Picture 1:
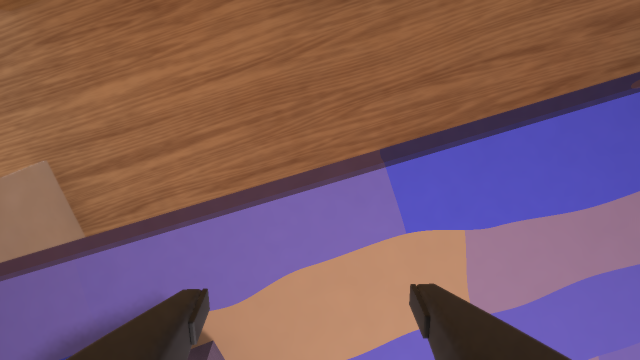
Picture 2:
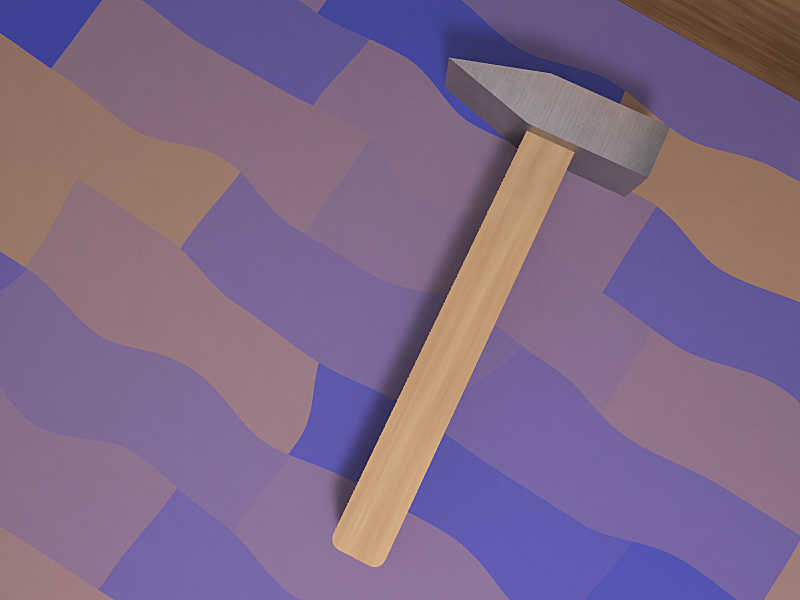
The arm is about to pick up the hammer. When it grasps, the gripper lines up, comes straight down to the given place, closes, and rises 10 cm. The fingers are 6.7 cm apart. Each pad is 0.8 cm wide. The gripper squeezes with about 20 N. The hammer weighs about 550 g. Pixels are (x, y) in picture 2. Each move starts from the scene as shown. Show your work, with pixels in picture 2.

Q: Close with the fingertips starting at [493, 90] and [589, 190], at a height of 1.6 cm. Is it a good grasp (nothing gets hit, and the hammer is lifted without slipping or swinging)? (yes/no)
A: Way in: a finger hits the hammer at [490, 83].
Answer: no

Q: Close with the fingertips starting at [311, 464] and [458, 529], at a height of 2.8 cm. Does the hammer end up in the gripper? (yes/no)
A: Way in: clear.
Between the pads: nothing. They close 0.8 cm short of it.
Answer: no
